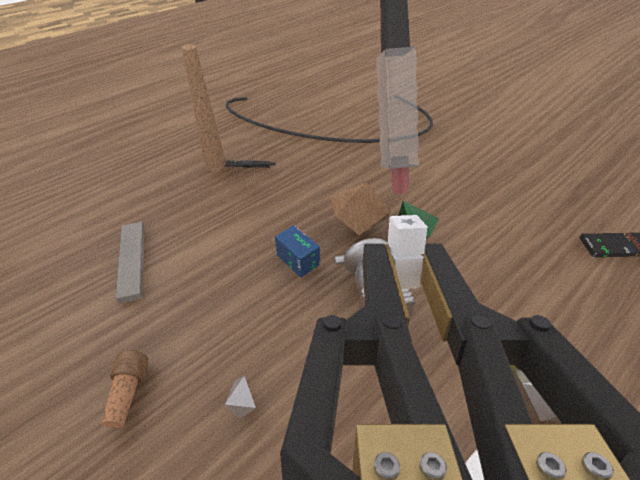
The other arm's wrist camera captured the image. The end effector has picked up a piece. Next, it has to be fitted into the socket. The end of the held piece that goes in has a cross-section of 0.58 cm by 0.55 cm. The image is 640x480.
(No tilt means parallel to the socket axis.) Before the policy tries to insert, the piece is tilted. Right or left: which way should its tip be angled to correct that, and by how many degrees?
Left, 7 degrees
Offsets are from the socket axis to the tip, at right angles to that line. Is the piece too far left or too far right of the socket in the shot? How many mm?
Left, 3 mm
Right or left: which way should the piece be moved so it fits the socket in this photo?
right
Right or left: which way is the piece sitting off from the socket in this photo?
left
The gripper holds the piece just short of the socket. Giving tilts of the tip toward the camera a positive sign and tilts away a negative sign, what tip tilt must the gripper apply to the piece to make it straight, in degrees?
-10°
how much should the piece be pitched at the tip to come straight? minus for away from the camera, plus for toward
-10°
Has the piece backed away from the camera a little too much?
Yes
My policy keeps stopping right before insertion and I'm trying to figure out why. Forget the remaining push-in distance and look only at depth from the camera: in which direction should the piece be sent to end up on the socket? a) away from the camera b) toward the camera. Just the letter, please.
b
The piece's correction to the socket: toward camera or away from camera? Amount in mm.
Toward camera, 4 mm.
